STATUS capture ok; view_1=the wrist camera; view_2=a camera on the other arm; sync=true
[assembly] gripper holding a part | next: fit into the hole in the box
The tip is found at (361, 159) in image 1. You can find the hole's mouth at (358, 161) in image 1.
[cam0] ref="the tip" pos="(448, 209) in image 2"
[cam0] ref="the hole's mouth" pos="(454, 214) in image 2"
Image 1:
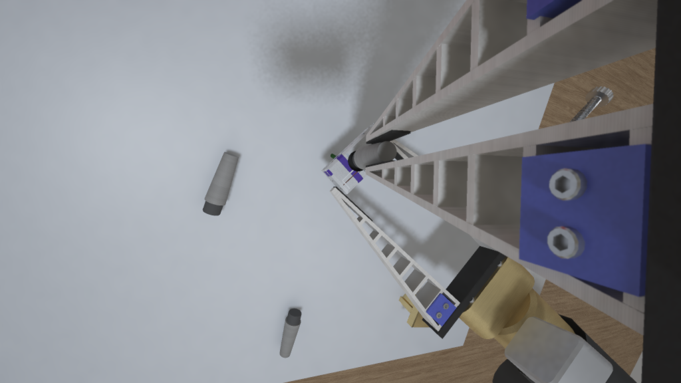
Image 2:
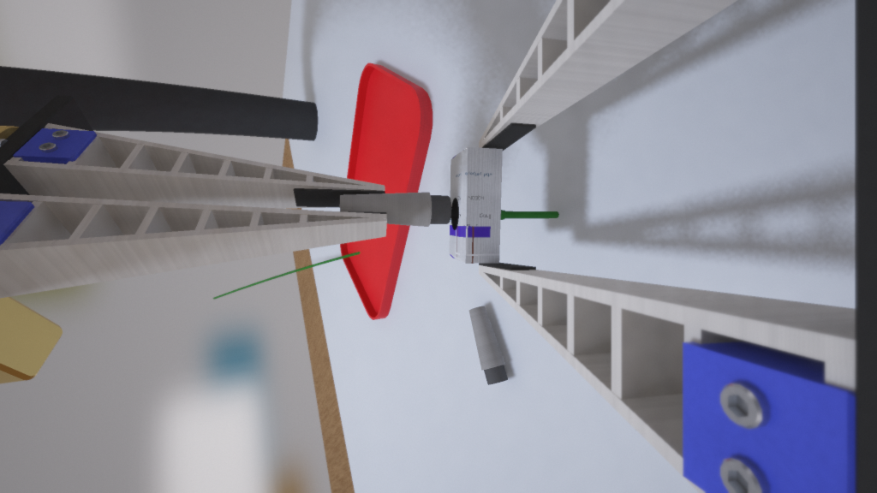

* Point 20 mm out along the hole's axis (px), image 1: (367, 158)
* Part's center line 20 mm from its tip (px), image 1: (371, 156)
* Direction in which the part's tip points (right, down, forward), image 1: [-0.22, -0.03, 0.98]
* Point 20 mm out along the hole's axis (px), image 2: (407, 213)
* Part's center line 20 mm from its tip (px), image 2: (400, 209)
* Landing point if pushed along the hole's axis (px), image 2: (455, 210)
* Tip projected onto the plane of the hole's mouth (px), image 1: (360, 159)
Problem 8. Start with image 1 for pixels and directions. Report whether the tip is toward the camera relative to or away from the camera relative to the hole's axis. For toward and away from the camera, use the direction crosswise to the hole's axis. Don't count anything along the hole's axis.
Away
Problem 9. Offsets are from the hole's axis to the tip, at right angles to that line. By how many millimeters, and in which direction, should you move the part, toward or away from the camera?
1.5 mm toward the camera
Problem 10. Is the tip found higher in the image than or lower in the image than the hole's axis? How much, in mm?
0.6 mm higher
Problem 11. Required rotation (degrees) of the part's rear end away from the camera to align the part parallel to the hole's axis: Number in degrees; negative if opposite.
0
